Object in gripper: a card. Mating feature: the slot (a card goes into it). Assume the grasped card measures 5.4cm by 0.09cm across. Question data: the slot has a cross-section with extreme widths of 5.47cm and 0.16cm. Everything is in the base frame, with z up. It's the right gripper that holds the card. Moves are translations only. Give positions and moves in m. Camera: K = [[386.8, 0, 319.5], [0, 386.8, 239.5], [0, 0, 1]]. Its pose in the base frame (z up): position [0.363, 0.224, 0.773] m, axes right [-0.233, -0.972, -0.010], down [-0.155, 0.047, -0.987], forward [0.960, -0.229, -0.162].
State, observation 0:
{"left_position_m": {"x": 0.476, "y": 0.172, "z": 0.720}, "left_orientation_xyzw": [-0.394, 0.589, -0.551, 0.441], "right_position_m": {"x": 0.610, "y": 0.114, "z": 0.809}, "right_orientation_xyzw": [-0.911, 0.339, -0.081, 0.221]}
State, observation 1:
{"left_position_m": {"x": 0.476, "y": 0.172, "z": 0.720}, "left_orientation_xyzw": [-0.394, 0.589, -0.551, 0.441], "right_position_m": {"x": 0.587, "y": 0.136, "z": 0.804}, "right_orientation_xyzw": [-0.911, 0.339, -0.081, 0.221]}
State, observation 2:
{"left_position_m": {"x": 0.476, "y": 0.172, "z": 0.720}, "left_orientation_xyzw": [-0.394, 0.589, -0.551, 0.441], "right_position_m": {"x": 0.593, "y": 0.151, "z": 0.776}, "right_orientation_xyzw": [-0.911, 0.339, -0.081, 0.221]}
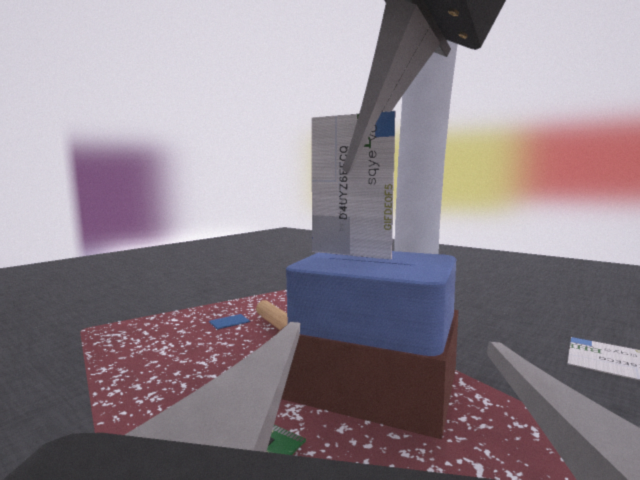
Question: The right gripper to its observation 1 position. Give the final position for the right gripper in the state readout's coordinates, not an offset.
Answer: {"x": 0.587, "y": 0.136, "z": 0.804}
